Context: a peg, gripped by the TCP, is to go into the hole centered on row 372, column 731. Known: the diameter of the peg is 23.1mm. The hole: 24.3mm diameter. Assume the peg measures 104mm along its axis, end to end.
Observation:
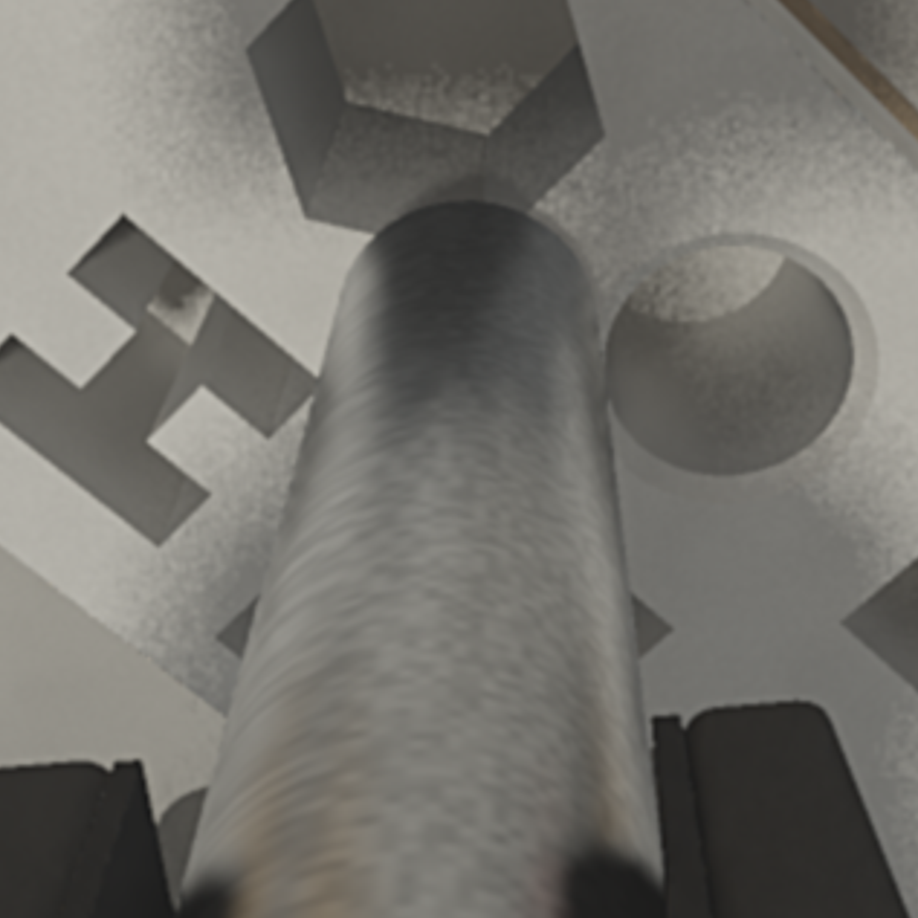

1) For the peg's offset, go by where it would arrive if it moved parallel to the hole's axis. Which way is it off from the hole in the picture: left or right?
Left
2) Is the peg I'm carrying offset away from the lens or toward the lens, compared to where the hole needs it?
It's offset toward the lens.
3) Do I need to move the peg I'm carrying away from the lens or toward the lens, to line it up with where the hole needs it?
I need to move it away from the lens.
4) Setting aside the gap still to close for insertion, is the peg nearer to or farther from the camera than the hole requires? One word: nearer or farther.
nearer
